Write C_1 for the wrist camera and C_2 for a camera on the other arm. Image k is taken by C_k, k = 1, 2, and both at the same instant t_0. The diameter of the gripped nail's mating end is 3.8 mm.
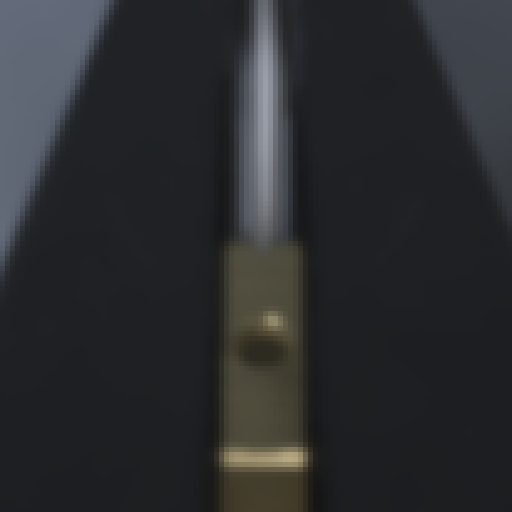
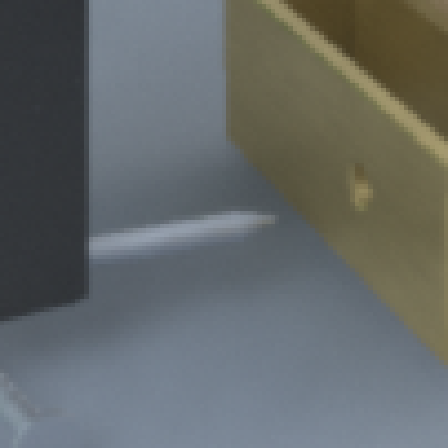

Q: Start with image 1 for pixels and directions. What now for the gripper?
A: Shift the gripped nail 3 mm towards the camera. Then guide it straight in.
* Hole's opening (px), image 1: (264, 342)
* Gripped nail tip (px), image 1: (263, 257)
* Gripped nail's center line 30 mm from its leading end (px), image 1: (263, 37)
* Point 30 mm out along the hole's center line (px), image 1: (264, 152)
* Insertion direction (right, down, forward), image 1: [0.00, 0.76, 0.65]
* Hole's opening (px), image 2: (358, 184)
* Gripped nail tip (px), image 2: (278, 218)
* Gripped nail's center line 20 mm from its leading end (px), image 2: (128, 246)
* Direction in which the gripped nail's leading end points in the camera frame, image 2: [0.90, -0.20, 0.38]
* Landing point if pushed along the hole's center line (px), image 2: (358, 203)
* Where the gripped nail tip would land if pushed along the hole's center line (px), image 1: (263, 321)
